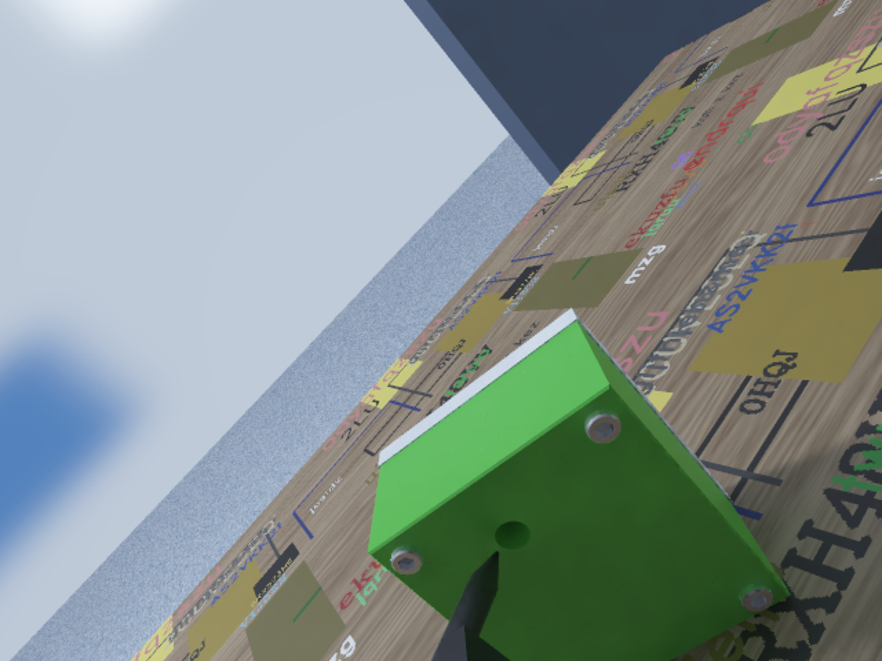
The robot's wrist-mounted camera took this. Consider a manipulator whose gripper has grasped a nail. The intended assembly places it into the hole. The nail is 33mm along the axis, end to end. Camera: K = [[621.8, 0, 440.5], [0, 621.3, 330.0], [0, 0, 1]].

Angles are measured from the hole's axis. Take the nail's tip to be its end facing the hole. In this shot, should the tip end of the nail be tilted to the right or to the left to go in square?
It should be tilted to the left.
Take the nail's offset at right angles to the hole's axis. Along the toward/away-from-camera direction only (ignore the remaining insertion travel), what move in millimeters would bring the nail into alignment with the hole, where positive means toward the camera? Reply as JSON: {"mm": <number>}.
{"mm": 2.0}
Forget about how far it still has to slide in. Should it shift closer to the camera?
Yes
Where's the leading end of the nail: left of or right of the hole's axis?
Left
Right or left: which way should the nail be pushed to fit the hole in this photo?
It should be pushed to the right.
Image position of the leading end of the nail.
[497, 552]
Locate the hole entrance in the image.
[512, 535]
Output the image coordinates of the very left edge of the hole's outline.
[494, 537]
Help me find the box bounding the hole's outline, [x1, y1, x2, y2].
[494, 521, 530, 549]
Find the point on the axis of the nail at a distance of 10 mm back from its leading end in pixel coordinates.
[480, 591]
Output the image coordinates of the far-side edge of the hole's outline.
[514, 549]
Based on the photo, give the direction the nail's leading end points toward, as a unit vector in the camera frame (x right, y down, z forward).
[0.37, -0.38, 0.84]
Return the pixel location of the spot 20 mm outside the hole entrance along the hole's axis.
[525, 622]
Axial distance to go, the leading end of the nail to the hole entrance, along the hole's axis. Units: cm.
0.20 cm
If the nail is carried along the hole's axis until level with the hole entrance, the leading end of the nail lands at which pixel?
[496, 545]
